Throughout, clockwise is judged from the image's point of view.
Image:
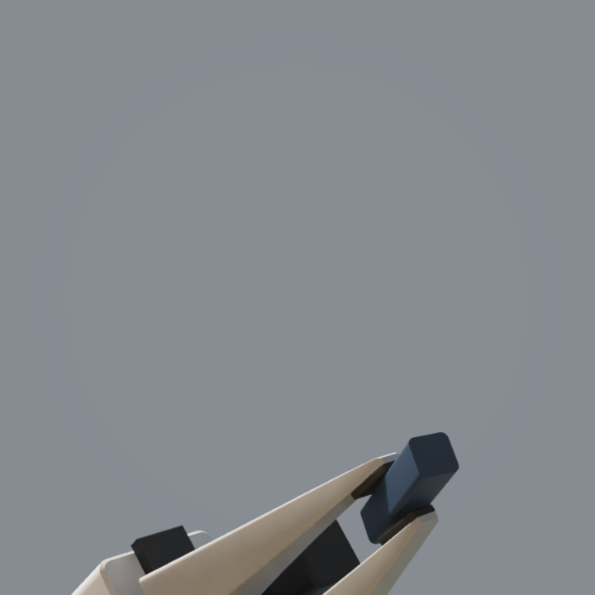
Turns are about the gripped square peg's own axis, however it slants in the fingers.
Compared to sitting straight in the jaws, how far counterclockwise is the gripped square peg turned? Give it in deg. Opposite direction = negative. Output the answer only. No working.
-14
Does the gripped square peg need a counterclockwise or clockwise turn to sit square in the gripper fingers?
Counterclockwise
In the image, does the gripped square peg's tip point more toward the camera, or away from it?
Toward
